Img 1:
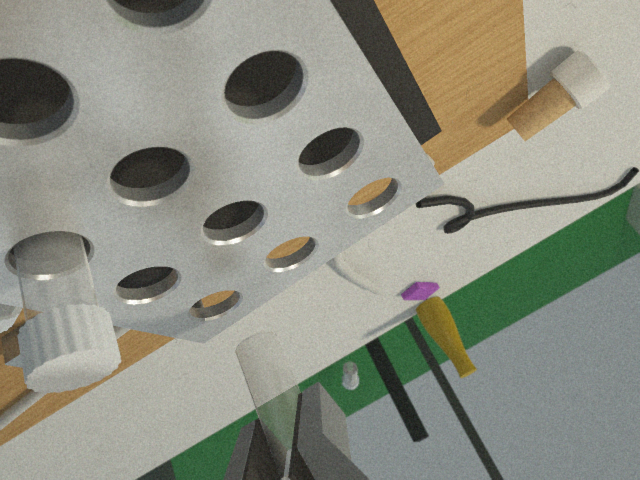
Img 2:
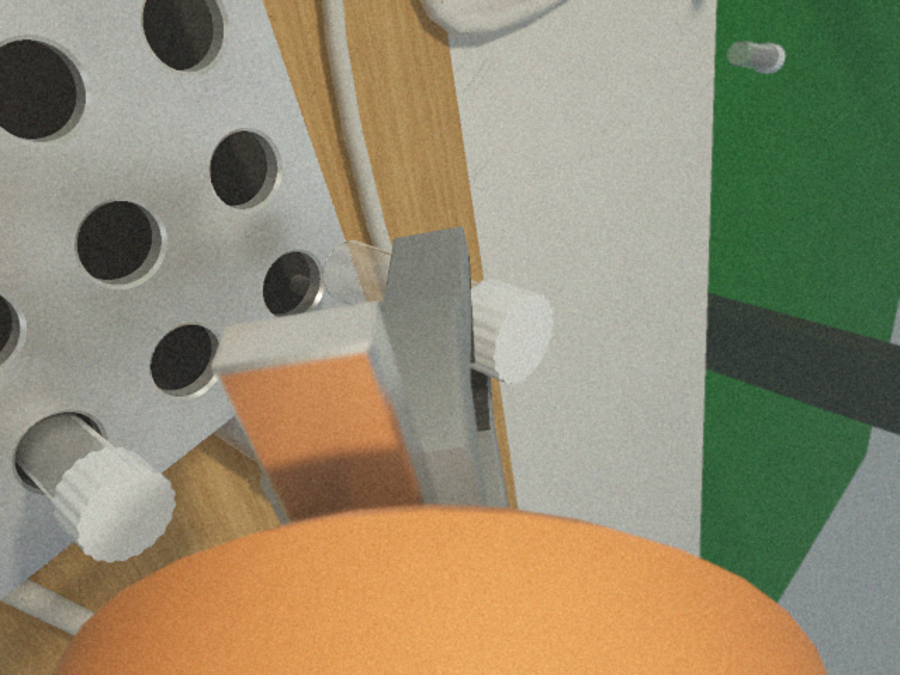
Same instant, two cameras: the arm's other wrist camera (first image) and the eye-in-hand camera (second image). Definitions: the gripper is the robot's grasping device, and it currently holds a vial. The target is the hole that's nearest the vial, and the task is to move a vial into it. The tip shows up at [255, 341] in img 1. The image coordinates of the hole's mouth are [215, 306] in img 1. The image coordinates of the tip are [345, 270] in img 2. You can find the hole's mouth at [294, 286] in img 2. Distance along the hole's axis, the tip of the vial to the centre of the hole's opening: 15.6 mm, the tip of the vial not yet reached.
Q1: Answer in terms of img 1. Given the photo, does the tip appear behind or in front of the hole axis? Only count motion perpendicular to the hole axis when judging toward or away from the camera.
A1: Behind
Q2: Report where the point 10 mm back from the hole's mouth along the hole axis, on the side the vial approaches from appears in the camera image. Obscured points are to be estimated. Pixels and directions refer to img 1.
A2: [225, 333]
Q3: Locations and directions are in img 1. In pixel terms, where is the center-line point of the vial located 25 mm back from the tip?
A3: [284, 417]
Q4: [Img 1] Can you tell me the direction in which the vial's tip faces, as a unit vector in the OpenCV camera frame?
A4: [-0.39, -0.79, 0.47]
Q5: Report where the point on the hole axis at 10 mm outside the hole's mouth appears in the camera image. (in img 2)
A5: [320, 297]
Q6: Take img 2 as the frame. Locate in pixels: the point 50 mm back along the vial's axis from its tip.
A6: [520, 337]
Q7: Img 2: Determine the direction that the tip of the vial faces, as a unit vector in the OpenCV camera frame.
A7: [-0.73, -0.30, 0.61]
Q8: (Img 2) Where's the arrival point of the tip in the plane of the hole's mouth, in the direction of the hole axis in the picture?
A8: [303, 254]
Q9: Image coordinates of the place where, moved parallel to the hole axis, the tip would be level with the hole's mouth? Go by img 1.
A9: [239, 300]
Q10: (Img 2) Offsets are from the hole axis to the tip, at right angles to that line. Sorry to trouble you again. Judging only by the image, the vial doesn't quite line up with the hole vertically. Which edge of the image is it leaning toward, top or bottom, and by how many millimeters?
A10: Top, 8 mm
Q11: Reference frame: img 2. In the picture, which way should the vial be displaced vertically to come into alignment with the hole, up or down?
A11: Down
